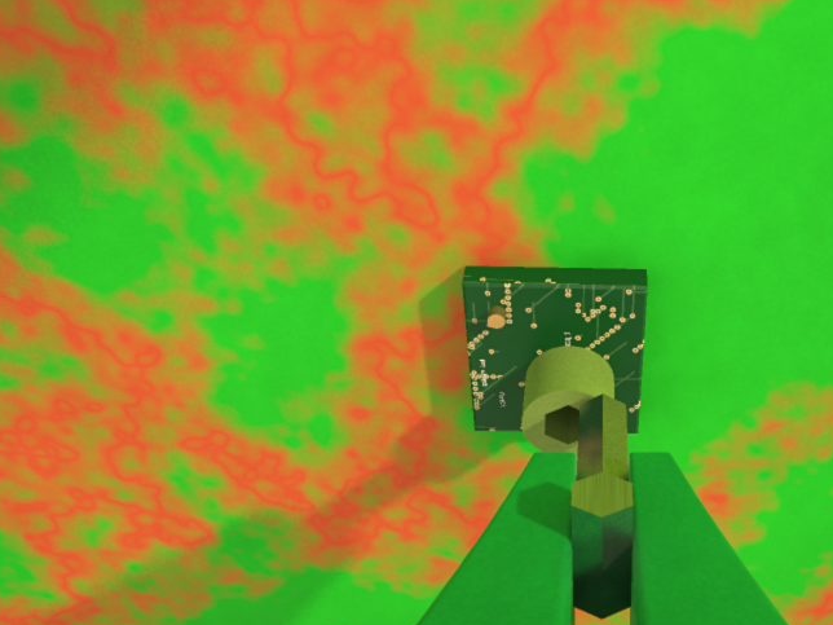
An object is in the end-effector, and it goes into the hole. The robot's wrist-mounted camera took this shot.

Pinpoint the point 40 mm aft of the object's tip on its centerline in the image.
(602, 585)
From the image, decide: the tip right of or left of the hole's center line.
Right
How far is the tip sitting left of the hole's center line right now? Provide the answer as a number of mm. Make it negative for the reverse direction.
-6
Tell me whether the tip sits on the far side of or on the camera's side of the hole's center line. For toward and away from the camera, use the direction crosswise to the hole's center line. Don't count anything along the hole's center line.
Camera's side
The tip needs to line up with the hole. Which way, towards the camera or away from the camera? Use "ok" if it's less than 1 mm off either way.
Away
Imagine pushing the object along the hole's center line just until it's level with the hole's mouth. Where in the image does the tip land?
(602, 406)
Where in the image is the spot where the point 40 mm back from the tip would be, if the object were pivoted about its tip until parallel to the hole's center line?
(603, 617)
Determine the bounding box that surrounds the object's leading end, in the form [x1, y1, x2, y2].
[583, 396, 622, 431]
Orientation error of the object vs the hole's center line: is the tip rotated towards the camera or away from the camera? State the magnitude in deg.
Away, 9 deg
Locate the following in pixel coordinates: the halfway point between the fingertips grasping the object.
(602, 482)
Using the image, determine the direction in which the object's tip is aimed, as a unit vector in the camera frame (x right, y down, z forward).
[0.00, -0.48, 0.88]
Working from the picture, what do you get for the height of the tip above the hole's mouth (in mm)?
2 mm
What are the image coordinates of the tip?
(602, 414)
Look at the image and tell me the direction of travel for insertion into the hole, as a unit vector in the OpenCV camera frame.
[0.00, -0.62, 0.79]
